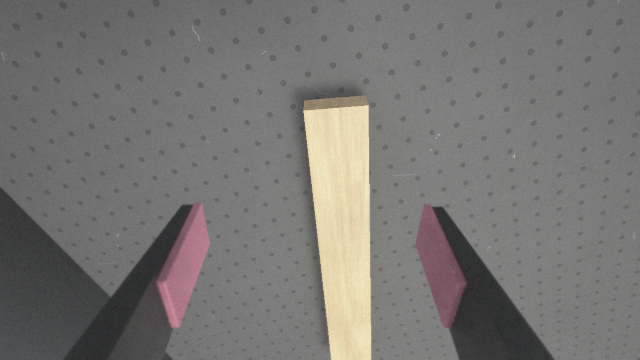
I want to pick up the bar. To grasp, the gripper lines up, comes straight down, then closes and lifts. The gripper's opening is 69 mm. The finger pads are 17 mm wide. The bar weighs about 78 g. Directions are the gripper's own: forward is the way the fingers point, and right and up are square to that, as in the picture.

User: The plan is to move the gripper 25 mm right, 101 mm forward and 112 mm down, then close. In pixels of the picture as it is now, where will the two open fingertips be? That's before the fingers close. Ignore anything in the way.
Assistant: (299, 255) and (393, 255)

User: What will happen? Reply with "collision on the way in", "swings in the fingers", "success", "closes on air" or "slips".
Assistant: success

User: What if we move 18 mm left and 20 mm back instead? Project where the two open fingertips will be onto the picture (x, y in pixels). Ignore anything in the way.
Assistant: (120, 269) and (371, 271)

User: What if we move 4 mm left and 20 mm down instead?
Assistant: (204, 266) and (399, 267)
